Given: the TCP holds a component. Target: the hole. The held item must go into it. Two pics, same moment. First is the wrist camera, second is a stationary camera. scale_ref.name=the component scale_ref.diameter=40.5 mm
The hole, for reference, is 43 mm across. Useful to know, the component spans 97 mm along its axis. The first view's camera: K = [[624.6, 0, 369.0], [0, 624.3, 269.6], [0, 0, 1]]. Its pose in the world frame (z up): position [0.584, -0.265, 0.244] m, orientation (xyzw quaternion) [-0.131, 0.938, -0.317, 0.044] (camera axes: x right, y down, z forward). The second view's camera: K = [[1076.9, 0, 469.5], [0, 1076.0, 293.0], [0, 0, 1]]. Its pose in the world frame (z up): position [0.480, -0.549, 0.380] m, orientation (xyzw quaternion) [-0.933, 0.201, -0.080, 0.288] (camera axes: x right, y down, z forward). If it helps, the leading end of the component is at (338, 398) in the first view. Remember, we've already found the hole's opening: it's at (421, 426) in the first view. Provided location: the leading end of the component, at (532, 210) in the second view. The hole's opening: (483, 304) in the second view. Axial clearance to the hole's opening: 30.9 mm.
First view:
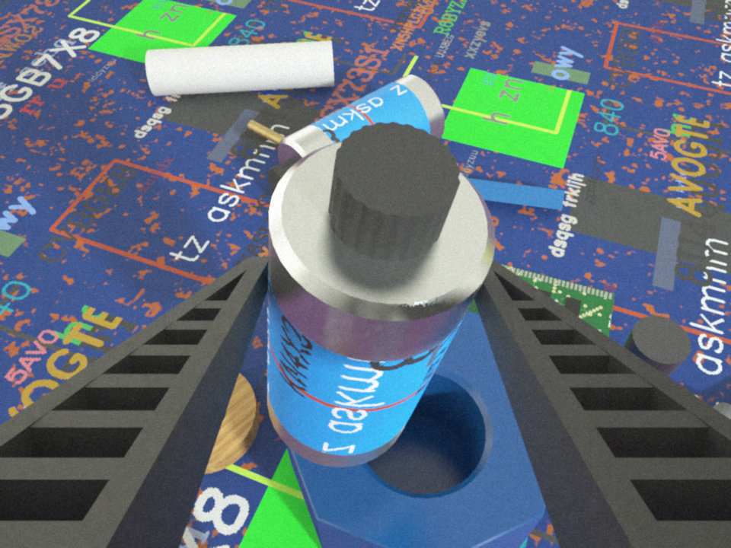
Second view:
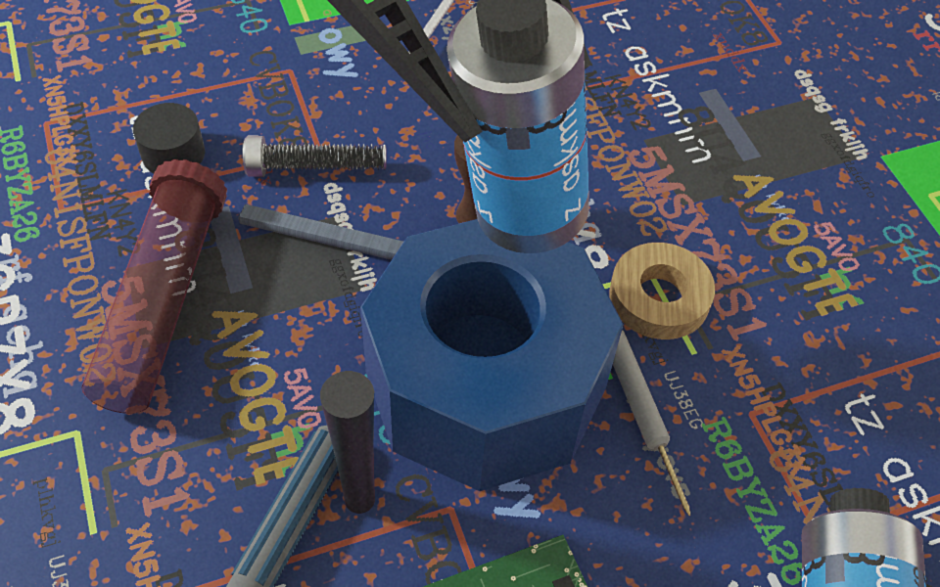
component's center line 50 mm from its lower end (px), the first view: (360, 312)
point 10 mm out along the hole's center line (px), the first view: (423, 413)
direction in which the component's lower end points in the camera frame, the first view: [-0.14, 0.55, 0.83]
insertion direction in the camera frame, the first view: [0.00, 0.61, 0.80]
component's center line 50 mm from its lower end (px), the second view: (522, 117)
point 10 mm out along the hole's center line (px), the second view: (484, 289)
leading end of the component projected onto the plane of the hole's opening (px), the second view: (526, 261)
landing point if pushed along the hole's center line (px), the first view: (342, 440)
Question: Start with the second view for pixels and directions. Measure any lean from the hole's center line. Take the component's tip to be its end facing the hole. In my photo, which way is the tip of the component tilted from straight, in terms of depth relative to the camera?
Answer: Away from the camera
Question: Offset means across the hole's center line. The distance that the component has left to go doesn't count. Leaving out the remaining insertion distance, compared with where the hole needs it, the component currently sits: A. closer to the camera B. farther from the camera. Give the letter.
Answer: B
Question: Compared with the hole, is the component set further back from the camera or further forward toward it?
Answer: Further back
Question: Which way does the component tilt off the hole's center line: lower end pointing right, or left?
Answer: right
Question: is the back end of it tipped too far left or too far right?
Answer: left
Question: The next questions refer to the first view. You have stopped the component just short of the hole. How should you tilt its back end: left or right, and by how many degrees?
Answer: Left, 8°
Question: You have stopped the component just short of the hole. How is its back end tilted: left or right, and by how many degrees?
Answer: Right, 8°
